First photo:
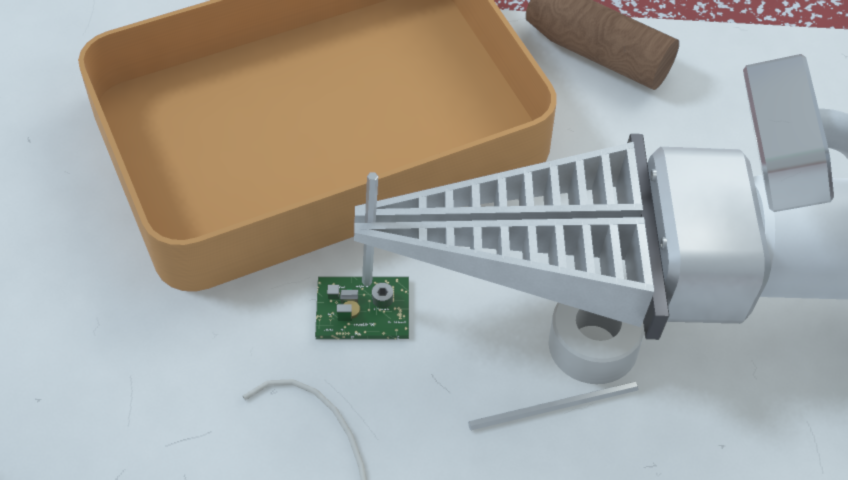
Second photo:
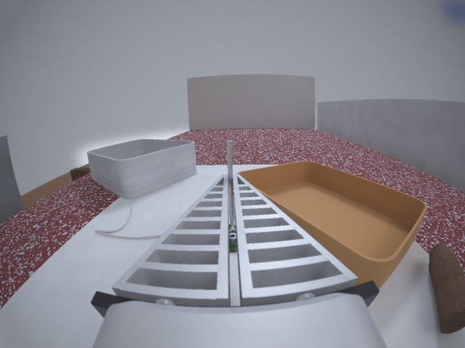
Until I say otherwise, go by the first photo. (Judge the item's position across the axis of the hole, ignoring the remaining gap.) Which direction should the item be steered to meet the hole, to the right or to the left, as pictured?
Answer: It should be steered to the right.

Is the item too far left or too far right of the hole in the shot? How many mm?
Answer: Left, 6.5 mm

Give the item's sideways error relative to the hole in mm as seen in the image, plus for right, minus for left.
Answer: -6.5 mm

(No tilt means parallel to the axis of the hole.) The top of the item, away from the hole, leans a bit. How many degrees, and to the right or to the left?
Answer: 3.3° to the right

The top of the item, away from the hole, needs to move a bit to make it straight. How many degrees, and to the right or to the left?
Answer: 3.3° to the left
